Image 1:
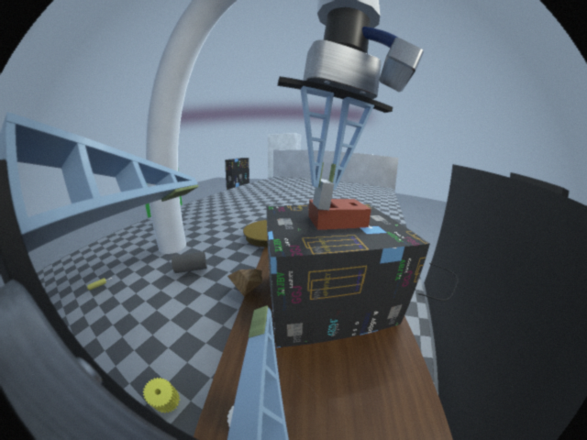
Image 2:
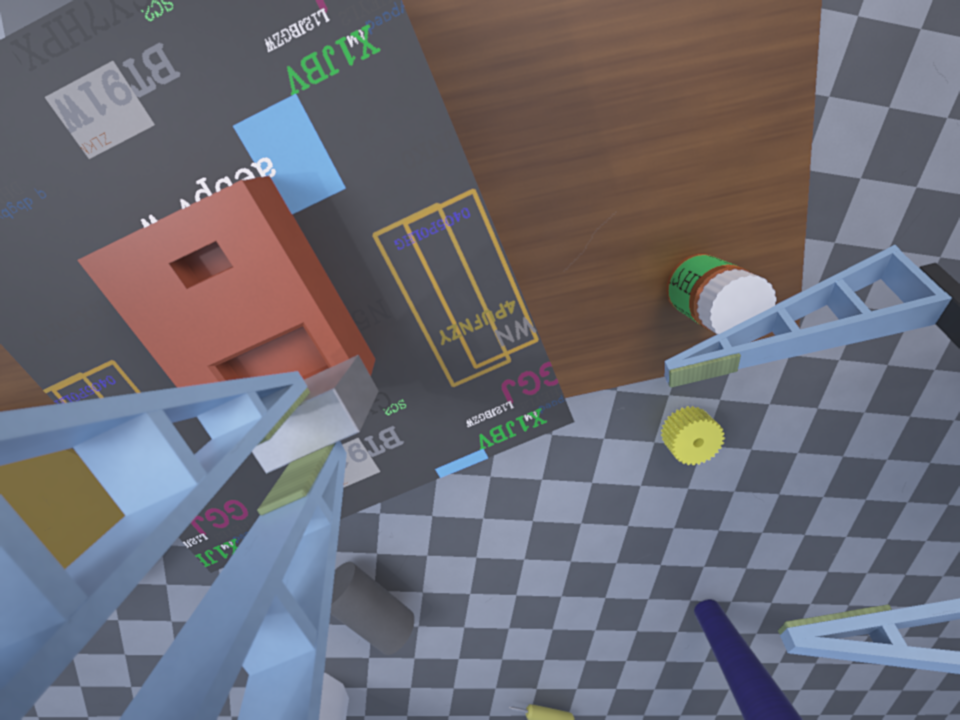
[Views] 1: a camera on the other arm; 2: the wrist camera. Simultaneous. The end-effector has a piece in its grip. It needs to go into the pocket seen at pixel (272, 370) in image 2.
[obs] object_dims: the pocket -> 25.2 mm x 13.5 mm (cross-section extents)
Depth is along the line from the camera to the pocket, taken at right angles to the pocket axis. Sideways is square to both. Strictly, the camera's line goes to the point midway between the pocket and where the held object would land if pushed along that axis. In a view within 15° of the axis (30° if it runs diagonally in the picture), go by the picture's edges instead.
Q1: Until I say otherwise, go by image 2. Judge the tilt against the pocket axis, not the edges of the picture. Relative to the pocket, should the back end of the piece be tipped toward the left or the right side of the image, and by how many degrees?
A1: Toward the right side, 6 degrees
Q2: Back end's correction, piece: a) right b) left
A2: a
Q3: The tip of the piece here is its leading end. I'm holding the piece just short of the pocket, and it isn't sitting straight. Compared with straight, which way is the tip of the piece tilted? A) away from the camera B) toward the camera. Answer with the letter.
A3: A
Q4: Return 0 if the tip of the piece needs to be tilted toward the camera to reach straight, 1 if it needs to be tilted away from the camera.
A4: 0
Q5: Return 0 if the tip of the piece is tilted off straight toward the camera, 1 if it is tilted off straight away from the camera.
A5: 1
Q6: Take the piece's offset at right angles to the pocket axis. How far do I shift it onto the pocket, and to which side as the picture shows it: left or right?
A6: 14.8 mm to the left
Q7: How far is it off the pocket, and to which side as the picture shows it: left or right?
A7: 14.8 mm to the right
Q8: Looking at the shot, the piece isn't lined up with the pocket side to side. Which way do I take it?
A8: Left
